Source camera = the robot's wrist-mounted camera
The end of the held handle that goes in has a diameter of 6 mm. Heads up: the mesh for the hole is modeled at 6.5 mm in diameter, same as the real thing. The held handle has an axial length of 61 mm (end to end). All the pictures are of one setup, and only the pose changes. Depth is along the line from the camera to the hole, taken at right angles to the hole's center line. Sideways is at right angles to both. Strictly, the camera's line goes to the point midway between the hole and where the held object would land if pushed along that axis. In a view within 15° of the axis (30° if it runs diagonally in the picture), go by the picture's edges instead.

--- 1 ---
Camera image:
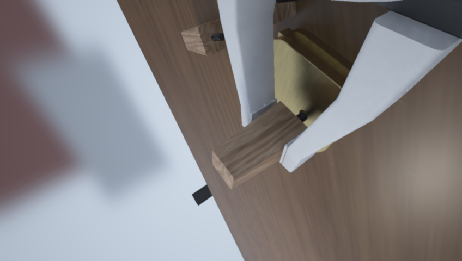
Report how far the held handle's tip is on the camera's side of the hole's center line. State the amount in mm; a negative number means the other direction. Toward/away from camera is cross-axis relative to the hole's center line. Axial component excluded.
0
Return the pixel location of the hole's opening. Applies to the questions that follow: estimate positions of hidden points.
(303, 114)
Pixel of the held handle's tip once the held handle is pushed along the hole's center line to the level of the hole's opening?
(304, 115)
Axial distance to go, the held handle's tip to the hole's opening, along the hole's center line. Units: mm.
1 mm

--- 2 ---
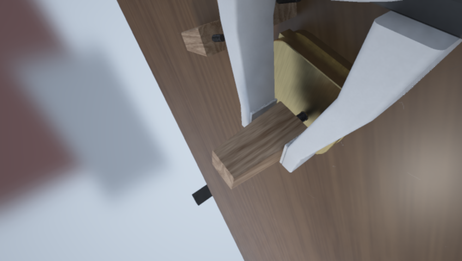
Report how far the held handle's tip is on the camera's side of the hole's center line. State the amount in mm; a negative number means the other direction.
0
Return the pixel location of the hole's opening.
(304, 115)
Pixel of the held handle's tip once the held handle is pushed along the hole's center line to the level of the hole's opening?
(304, 115)
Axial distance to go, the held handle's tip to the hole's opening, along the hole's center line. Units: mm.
0 mm

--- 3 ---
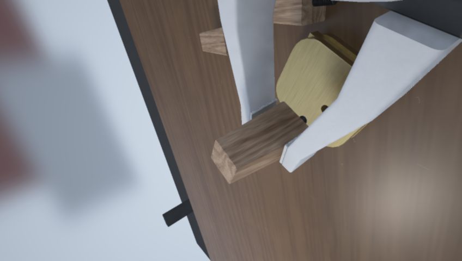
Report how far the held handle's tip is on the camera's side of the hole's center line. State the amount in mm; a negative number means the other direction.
-1
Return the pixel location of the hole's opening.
(325, 109)
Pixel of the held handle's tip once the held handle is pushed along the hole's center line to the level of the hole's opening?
(323, 108)
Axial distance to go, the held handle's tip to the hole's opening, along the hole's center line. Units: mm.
21 mm

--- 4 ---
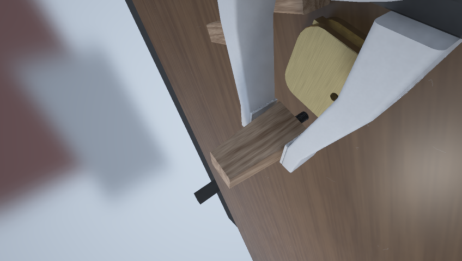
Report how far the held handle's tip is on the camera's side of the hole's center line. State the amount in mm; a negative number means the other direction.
2
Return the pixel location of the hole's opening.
(334, 97)
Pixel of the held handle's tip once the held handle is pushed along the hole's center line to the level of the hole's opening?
(336, 94)
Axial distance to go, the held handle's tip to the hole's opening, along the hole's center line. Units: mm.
29 mm

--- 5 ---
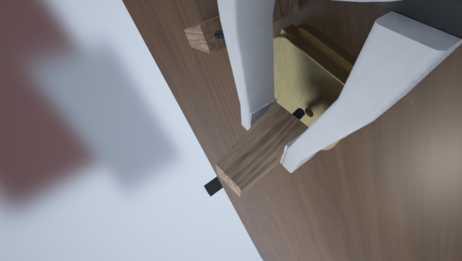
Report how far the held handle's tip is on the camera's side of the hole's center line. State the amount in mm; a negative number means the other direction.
-1
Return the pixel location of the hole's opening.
(309, 112)
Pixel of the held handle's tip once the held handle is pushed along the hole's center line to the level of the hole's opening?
(304, 109)
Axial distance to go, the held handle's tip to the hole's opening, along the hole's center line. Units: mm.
3 mm

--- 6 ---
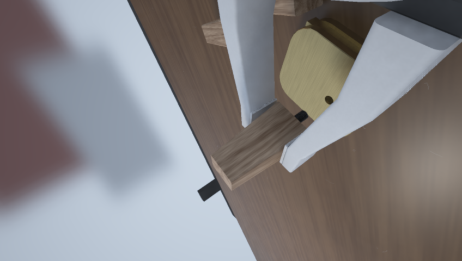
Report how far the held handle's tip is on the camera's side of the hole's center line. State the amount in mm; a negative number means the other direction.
2
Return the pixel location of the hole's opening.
(329, 100)
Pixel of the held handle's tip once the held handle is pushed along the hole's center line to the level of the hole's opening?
(329, 97)
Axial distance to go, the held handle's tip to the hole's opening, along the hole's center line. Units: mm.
23 mm

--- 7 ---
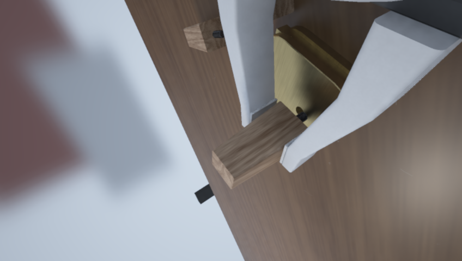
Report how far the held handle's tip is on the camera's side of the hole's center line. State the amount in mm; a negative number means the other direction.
1
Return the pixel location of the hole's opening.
(299, 111)
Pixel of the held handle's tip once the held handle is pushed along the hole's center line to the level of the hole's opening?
(304, 115)
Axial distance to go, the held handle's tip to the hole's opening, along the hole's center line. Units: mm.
0 mm

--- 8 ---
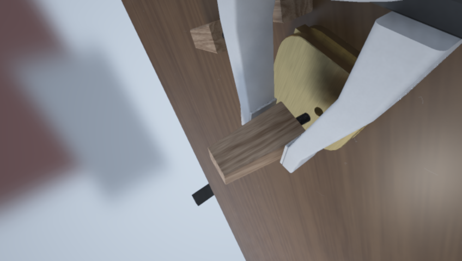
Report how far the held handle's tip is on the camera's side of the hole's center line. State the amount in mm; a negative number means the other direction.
0
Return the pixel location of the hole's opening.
(318, 111)
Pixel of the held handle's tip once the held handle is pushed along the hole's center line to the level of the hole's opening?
(317, 110)
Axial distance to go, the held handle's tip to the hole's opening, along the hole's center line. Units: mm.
9 mm
